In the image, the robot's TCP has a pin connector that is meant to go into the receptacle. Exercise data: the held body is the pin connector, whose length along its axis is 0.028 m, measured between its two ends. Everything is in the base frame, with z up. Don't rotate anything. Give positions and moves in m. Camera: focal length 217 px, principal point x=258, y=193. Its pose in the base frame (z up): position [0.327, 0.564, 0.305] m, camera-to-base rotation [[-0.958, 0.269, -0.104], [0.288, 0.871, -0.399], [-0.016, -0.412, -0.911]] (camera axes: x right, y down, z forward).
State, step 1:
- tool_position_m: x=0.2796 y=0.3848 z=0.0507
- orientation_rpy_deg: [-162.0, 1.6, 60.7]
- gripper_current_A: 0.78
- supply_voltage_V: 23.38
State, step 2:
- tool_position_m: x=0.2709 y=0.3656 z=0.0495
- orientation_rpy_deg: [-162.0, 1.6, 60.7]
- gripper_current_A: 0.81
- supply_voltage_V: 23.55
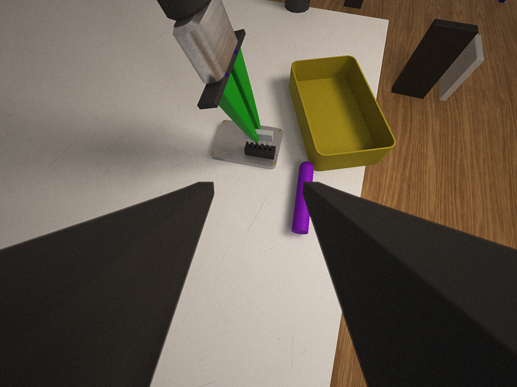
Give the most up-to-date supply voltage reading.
23.55 V
